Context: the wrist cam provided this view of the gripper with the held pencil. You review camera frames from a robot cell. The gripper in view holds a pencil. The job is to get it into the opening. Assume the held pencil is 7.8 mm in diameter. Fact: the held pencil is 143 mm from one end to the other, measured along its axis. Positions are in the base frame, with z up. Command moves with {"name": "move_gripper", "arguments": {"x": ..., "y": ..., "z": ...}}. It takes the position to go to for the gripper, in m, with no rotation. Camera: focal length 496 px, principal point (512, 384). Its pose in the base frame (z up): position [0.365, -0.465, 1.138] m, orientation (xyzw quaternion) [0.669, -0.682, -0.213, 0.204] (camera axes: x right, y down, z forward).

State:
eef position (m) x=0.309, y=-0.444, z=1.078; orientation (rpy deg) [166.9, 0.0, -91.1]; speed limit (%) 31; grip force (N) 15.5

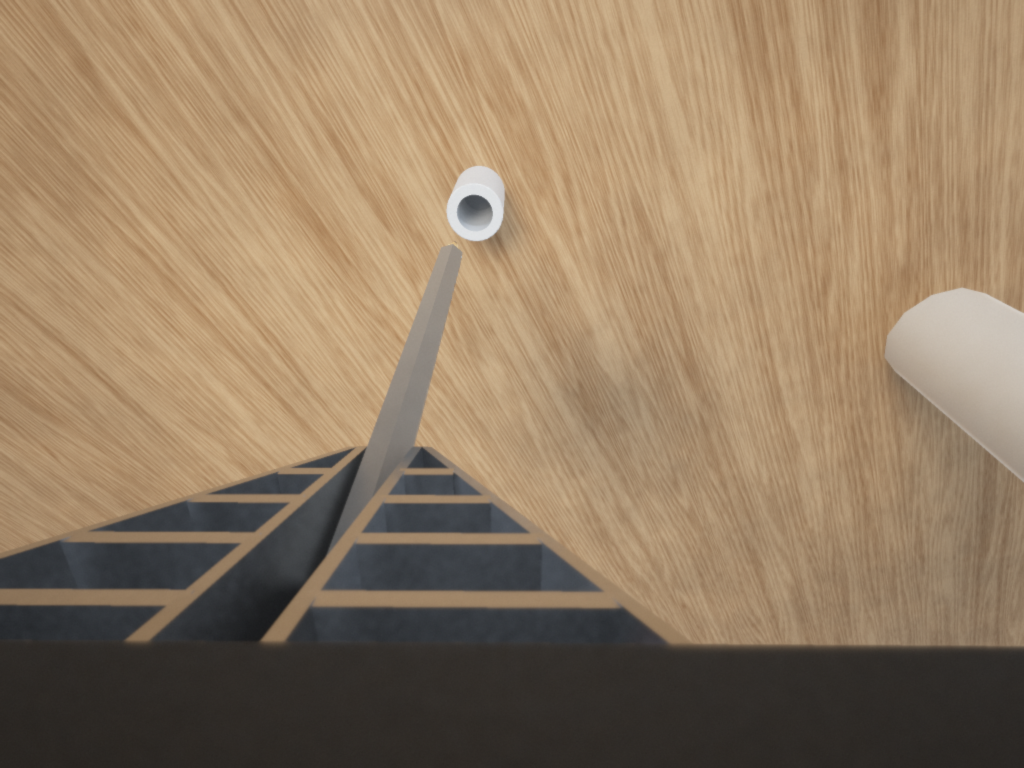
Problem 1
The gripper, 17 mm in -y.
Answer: {"name": "move_gripper", "arguments": {"x": 0.309, "y": -0.461, "z": 1.078}}

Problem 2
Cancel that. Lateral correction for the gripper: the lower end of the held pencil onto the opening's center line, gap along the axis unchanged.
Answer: {"name": "move_gripper", "arguments": {"x": 0.306, "y": -0.447, "z": 1.078}}
